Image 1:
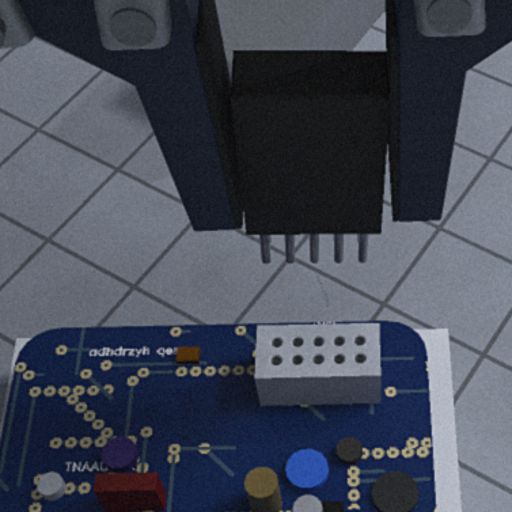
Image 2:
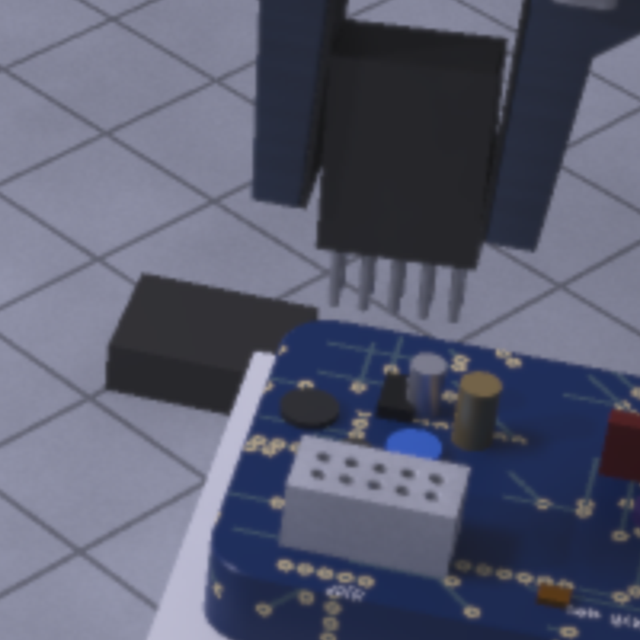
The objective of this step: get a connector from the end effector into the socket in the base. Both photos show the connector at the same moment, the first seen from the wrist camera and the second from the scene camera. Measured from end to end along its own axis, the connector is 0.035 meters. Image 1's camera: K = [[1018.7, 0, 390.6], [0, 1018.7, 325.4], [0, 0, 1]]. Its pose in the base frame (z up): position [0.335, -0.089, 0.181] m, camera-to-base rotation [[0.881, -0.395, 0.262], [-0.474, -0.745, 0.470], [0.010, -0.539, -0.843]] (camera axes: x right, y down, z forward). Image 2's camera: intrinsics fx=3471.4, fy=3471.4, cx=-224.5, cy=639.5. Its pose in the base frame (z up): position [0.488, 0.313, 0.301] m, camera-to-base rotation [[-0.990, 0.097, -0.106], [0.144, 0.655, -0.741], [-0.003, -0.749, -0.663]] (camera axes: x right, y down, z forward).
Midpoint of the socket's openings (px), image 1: (318,350)
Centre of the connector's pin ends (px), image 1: (314,250)
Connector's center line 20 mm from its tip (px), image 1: (312,158)
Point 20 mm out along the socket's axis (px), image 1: (311,281)
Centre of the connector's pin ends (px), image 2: (395,303)
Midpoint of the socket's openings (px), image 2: (378,476)
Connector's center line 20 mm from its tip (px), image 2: (408,159)
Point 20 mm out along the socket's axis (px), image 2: (397,344)
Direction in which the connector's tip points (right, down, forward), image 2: [0.04, 0.76, 0.65]
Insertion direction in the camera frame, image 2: [0.00, 0.75, 0.66]
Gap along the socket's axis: 26.5 mm
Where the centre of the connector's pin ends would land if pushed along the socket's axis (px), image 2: (370,479)
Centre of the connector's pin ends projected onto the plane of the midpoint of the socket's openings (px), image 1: (322,344)
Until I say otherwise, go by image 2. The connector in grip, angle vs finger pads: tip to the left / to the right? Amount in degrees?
3.5° right
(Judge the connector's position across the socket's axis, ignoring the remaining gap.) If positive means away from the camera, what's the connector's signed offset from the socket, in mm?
-1.0 mm
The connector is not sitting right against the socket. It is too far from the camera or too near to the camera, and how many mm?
Too near to the camera, by 1.0 mm.
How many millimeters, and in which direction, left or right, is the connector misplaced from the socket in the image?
0.9 mm, left
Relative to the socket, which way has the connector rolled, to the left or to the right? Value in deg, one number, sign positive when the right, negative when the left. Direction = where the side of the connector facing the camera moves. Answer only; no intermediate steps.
+1.0
